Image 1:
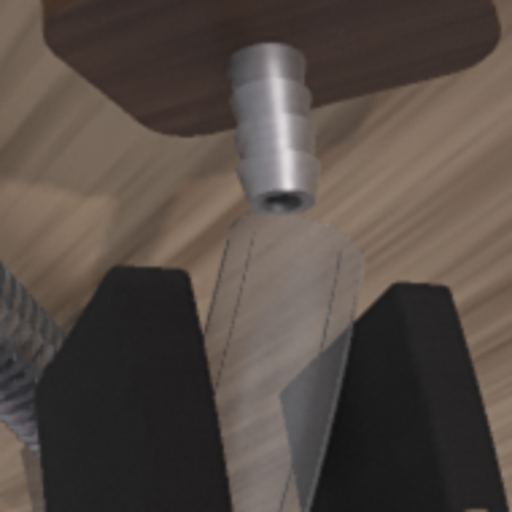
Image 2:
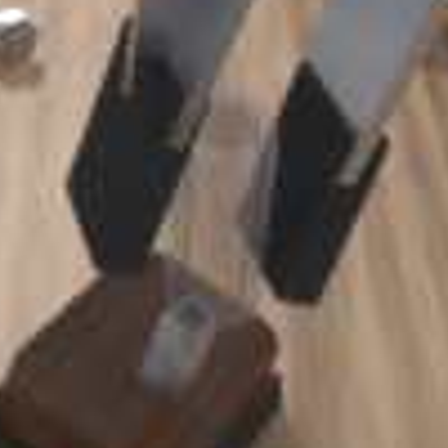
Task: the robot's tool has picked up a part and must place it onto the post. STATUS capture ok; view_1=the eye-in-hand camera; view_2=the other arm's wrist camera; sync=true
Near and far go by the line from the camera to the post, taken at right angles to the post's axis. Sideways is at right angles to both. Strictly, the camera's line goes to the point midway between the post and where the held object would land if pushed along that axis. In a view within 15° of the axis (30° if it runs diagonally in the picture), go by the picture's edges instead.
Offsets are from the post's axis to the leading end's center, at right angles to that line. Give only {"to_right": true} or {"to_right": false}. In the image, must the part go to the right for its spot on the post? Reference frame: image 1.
{"to_right": false}

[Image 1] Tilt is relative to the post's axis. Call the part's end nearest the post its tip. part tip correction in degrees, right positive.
-15

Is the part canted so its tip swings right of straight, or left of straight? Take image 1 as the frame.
Right
